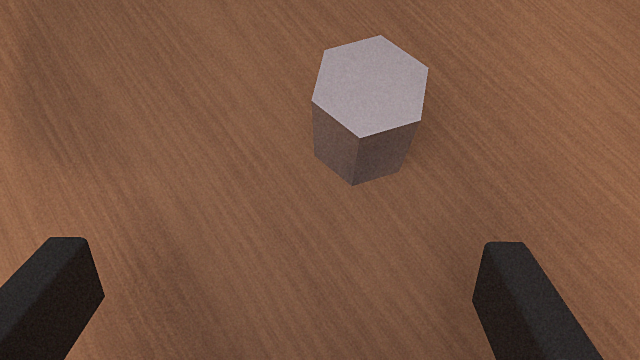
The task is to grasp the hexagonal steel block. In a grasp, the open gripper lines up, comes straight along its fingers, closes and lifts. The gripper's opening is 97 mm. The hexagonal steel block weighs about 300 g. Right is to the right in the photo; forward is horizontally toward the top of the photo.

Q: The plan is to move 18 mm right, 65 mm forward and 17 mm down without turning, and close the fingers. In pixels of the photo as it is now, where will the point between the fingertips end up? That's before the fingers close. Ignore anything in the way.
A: [347, 90]

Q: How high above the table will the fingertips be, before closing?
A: 26 mm

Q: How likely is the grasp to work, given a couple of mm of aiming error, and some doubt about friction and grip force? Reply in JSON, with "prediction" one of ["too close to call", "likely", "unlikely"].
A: {"prediction": "likely"}

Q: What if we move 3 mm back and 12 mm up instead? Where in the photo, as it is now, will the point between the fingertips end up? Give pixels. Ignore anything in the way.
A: [281, 274]

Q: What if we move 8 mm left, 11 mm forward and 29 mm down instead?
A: [270, 252]

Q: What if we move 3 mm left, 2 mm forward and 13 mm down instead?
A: [280, 270]
